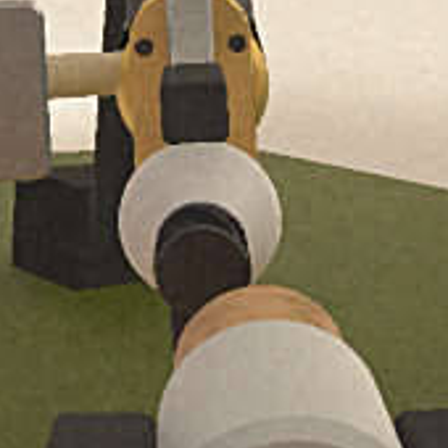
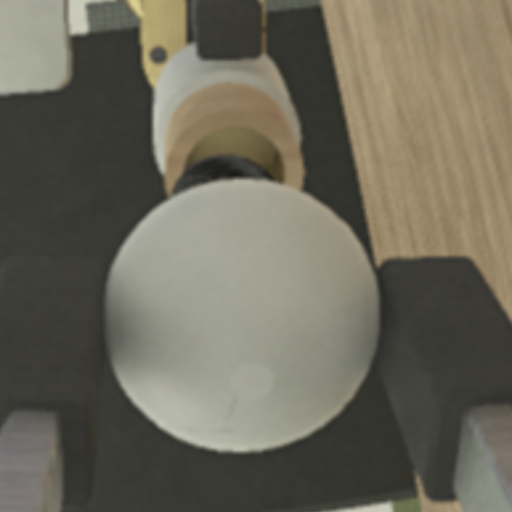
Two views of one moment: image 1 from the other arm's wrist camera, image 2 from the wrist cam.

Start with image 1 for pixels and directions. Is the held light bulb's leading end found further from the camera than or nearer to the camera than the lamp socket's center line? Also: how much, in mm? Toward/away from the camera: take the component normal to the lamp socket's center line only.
4 mm nearer

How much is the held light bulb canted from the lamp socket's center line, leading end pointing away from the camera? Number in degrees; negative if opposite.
0

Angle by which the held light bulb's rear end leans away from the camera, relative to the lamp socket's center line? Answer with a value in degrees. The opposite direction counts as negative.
0

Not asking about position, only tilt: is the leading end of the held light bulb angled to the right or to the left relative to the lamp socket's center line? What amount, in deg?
0 degrees
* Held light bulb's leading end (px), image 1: (202, 273)
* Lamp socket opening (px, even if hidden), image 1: (260, 368)
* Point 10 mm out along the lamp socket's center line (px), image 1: (255, 339)
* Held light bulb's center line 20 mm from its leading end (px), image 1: (200, 236)
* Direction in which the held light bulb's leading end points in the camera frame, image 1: [0.00, 0.19, -0.98]
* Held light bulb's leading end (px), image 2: (224, 205)
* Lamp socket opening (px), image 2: (234, 175)
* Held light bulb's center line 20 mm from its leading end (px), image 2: (235, 272)
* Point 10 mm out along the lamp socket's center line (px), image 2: (238, 198)
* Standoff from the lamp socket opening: 29 mm
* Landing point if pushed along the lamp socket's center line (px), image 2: (213, 134)
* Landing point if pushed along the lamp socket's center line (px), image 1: (206, 344)

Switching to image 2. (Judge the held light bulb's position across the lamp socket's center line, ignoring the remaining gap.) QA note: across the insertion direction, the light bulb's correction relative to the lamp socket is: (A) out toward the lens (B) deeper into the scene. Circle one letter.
B

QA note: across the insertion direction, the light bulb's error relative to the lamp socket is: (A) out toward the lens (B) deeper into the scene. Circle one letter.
A
